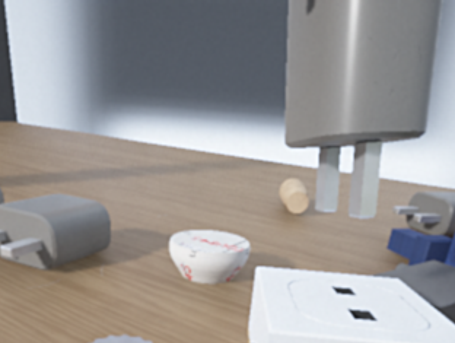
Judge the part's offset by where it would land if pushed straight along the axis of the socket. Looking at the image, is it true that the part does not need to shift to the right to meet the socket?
No
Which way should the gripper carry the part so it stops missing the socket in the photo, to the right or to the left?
It should carry it to the right.
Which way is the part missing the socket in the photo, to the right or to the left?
It's missing it to the left.
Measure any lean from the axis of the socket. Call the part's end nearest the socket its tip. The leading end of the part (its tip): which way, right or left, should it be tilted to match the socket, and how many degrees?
Left, 6.8°
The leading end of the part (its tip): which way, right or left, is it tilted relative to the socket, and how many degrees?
Right, 6.8°
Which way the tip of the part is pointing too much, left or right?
It points too much to the right.
